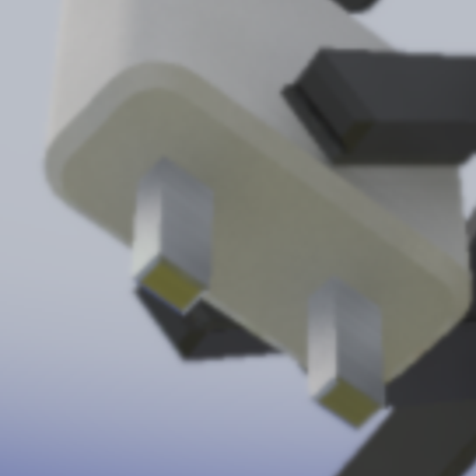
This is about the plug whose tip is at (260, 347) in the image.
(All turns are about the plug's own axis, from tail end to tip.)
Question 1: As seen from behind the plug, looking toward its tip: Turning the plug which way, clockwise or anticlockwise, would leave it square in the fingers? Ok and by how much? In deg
Clockwise, 7 degrees

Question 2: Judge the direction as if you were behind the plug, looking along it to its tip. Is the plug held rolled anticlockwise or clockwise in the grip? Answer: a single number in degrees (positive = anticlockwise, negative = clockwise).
+7

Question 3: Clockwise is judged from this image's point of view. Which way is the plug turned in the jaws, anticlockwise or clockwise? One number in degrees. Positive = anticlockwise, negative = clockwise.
-7

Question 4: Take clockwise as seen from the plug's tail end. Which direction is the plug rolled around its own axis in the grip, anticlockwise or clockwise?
Anticlockwise
